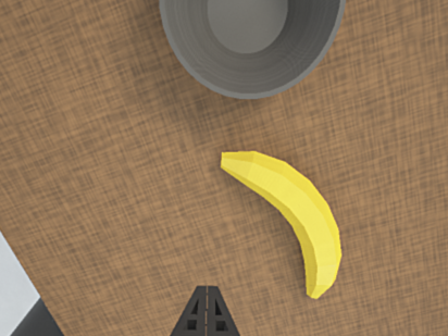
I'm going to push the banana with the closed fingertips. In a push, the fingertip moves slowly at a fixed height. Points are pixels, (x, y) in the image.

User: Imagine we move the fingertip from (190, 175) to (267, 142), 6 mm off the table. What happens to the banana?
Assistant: It slides, and turns clockwise by about 20° (seen from above).

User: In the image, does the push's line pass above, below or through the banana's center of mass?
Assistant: Above it

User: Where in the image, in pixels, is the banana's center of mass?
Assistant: (300, 219)

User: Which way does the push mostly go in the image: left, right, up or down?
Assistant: right
